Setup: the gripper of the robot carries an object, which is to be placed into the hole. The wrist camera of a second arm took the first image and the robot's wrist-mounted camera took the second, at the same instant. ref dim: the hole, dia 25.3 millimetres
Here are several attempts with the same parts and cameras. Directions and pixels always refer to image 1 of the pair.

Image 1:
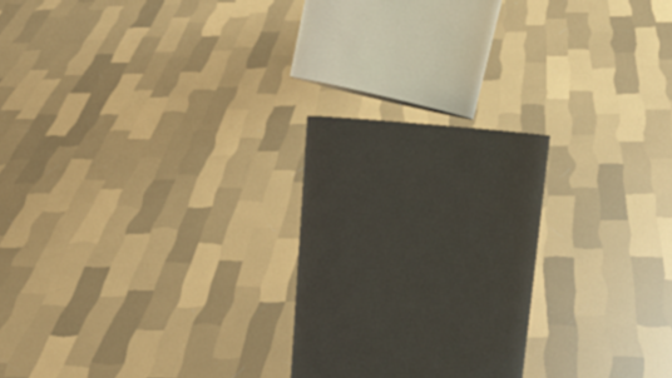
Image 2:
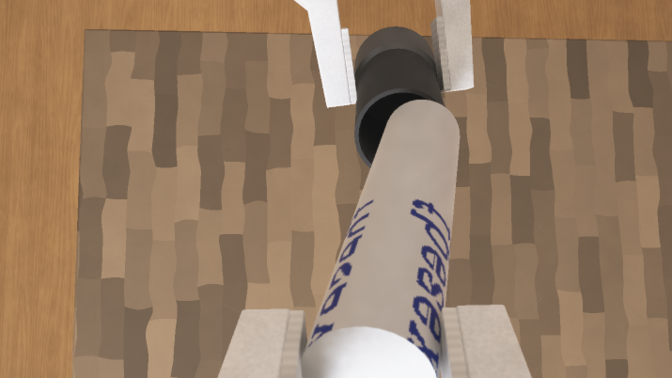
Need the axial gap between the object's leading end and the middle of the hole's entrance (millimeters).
2.6

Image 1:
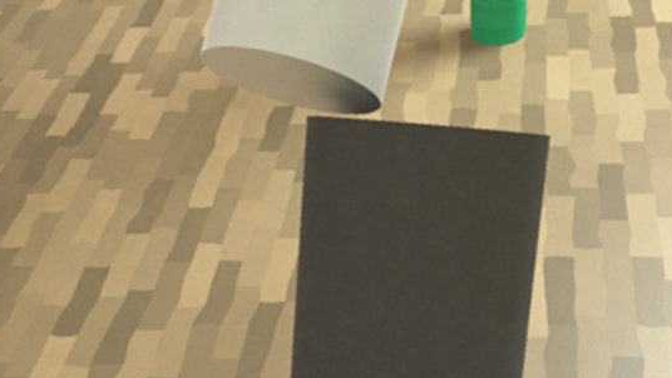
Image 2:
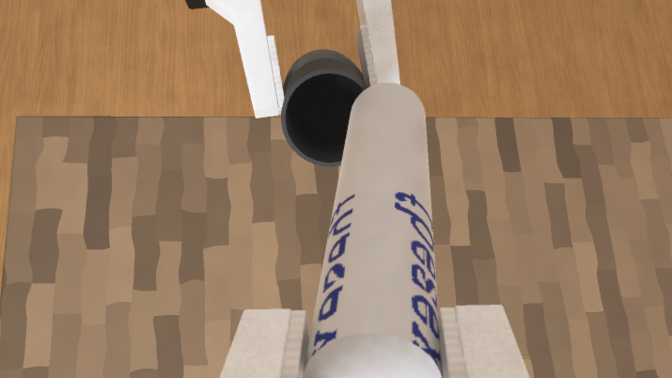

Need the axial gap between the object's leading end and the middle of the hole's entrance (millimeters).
3.6

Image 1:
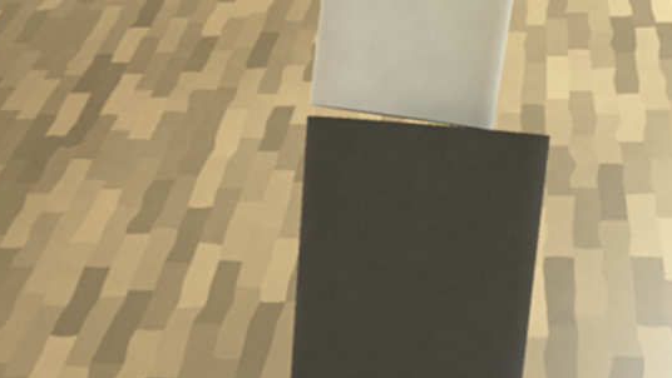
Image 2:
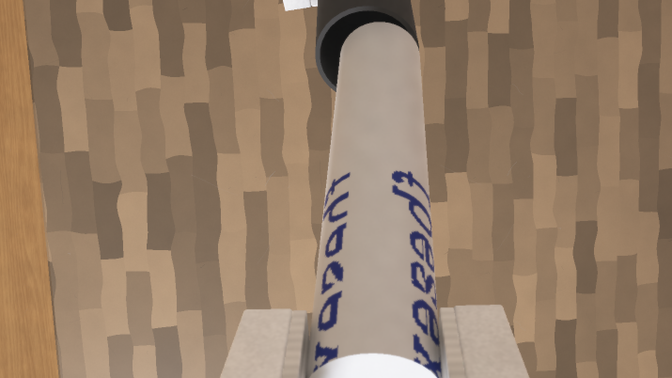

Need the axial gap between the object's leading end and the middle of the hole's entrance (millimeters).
0.7
